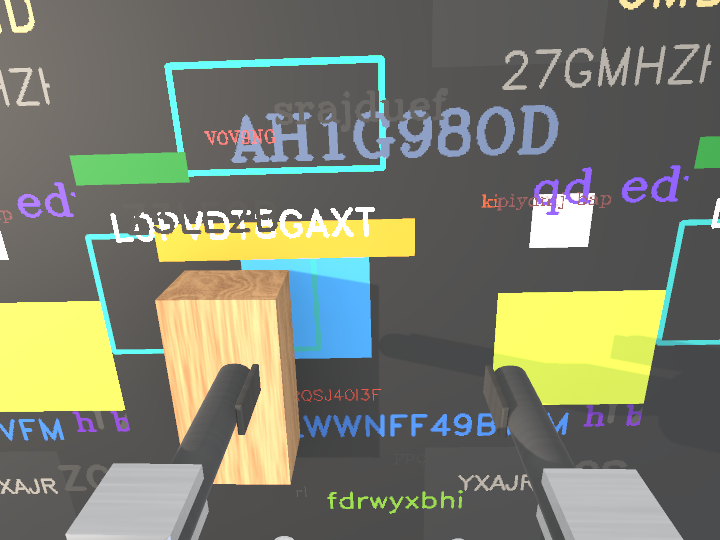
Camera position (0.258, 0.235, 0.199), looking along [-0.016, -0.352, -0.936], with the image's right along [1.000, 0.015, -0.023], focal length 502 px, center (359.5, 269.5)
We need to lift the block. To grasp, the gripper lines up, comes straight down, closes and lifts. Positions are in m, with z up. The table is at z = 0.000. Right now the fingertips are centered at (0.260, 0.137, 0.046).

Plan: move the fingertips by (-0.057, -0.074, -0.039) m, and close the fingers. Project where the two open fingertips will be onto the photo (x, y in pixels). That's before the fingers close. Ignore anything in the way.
(167, 461) and (331, 463)

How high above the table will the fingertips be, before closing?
0.008 m

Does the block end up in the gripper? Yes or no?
No

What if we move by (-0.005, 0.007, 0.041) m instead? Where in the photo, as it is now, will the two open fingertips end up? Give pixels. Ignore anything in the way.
(208, 438) and (500, 441)

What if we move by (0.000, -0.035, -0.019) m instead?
(274, 424) and (465, 426)
